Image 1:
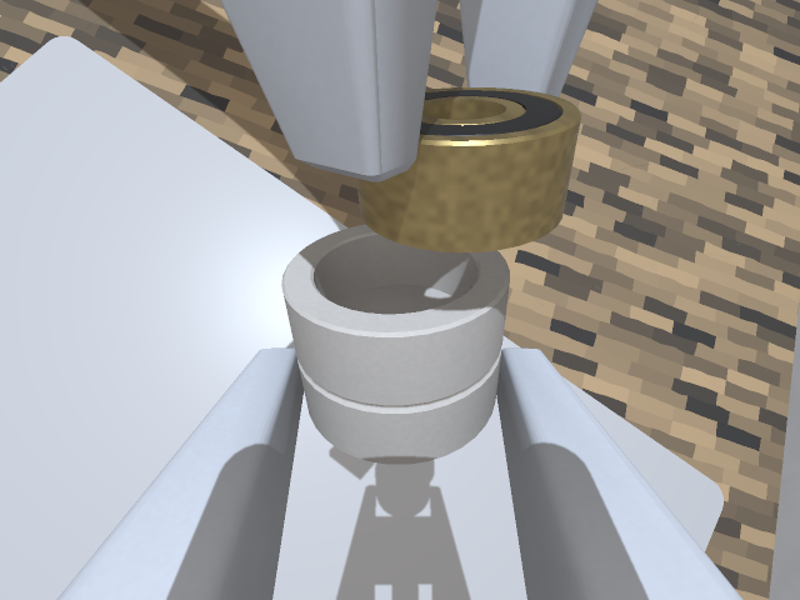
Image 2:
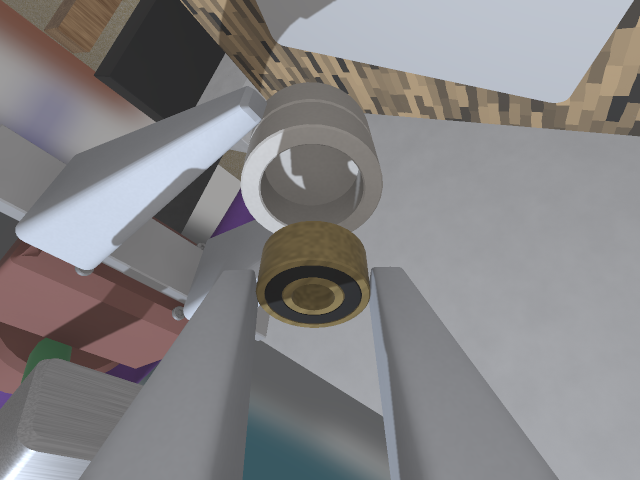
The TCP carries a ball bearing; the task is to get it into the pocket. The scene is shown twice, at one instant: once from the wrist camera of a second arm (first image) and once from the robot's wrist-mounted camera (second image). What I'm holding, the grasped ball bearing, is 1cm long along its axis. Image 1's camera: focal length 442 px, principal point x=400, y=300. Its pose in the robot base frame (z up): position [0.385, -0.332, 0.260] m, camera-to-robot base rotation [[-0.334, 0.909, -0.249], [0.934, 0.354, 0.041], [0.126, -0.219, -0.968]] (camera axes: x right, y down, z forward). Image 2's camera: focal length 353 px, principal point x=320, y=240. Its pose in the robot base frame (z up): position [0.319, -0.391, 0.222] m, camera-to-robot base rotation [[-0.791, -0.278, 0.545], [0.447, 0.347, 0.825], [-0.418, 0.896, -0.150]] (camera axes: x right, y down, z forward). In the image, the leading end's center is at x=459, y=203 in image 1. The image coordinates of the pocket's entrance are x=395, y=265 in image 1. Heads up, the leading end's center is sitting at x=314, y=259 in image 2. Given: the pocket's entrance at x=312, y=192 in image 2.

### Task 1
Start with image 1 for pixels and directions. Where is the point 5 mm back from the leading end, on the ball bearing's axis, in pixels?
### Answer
x=460, y=158
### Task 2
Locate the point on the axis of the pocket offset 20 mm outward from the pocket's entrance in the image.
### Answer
x=388, y=109
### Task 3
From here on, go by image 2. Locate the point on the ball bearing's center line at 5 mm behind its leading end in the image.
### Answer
x=313, y=277
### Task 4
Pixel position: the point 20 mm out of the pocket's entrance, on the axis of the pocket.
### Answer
x=313, y=258
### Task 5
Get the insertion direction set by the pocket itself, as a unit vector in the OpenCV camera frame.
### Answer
[-0.03, -0.68, 0.73]
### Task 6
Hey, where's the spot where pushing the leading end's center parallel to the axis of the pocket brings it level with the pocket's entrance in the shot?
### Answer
x=313, y=226
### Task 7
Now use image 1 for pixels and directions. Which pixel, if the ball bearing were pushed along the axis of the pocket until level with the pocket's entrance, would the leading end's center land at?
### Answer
x=455, y=286
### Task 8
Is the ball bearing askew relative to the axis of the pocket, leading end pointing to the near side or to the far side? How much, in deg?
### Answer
2.2 deg to the far side
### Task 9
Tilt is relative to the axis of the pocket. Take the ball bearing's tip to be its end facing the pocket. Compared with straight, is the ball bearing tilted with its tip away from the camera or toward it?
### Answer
It's tilted with its tip away from the camera.
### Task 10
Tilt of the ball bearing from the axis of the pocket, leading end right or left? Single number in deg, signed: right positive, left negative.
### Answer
0.3
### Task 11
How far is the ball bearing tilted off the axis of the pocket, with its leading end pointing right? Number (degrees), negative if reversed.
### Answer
0.3
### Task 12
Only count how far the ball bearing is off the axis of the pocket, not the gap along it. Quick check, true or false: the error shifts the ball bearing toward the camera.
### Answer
True
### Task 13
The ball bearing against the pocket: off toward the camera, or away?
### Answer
toward the camera
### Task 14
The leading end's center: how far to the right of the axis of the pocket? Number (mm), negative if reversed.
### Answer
8
